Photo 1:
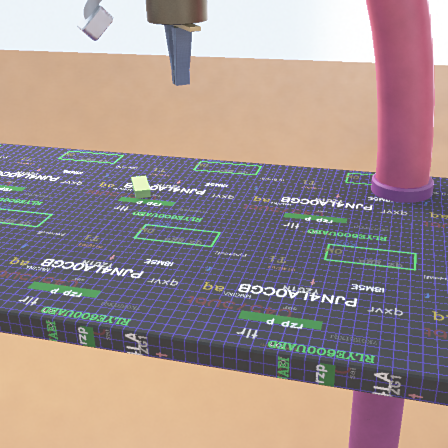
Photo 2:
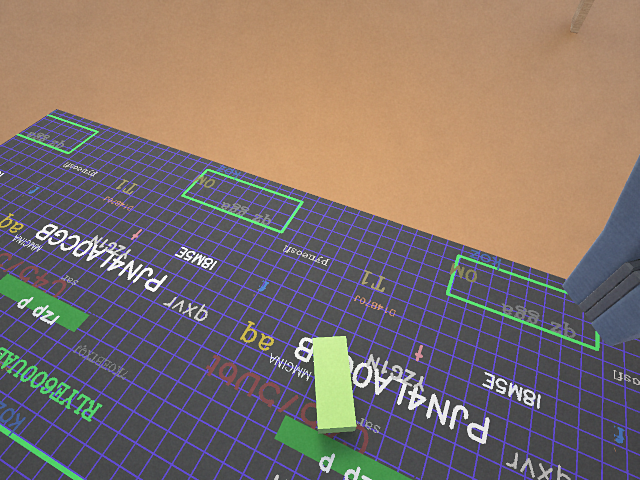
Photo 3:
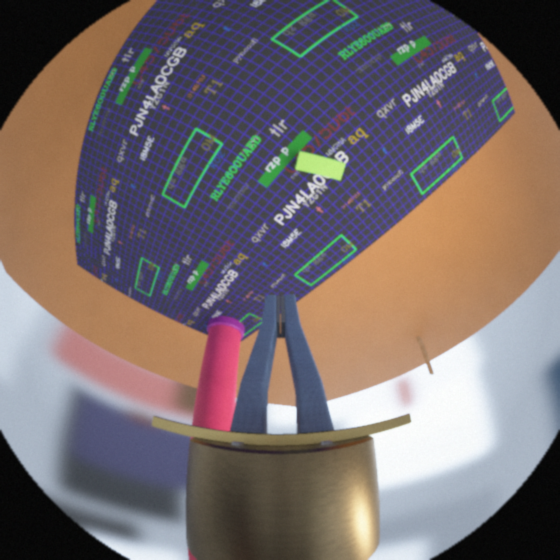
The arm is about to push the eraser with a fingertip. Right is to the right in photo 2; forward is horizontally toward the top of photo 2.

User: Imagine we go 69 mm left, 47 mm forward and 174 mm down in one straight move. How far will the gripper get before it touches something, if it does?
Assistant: About 175 mm
